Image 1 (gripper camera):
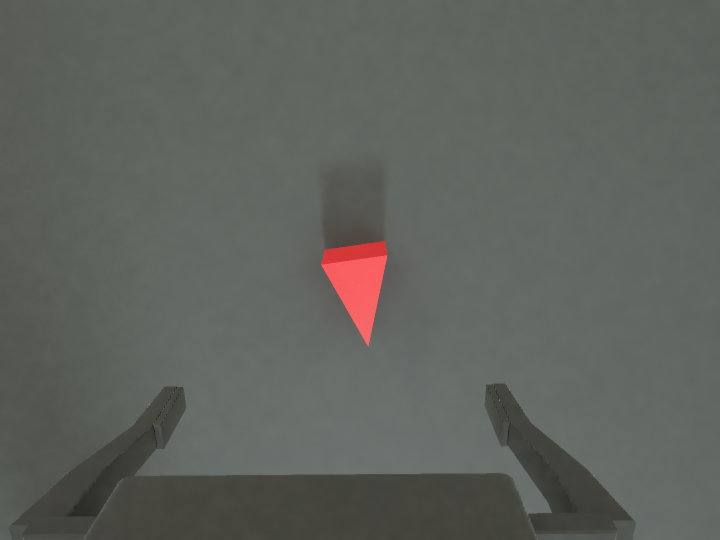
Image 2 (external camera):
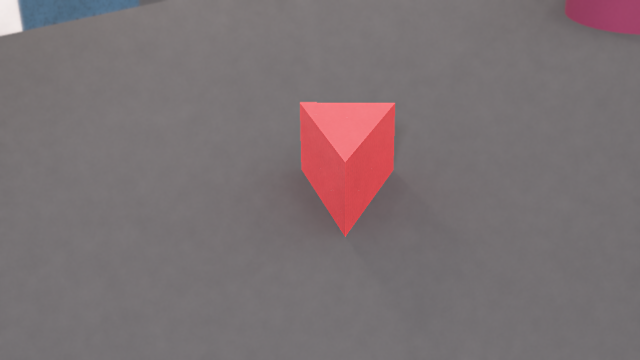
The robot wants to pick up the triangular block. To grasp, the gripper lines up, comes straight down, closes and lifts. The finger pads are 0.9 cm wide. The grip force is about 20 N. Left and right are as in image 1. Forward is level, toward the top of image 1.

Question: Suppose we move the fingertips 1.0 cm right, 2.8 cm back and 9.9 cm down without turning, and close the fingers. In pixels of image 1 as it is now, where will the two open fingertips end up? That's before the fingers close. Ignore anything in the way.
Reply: [266, 340] and [458, 339]

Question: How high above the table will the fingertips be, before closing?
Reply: 0.4 cm

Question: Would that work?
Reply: No.

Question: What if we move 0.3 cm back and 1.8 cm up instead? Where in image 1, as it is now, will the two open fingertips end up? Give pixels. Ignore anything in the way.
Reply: [168, 434] and [497, 432]

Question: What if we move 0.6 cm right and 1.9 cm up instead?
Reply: [186, 430] and [518, 427]

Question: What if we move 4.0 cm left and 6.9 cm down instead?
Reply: [149, 318] and [371, 316]

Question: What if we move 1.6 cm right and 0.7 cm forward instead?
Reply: [227, 380] and [531, 377]

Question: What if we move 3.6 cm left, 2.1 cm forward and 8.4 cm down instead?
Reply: [163, 266] and [378, 264]

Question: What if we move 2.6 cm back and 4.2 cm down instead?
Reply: [221, 394] and [459, 392]
